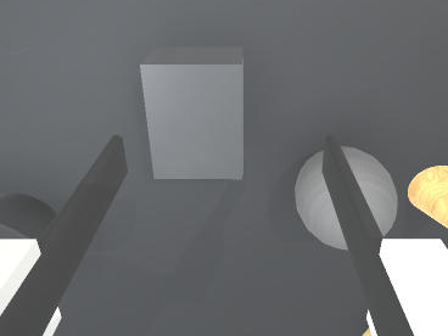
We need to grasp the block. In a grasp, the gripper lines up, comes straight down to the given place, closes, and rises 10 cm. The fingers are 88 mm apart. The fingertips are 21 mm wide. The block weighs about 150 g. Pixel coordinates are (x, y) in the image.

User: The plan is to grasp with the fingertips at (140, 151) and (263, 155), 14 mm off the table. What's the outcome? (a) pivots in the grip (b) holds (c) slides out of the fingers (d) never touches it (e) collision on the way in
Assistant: b
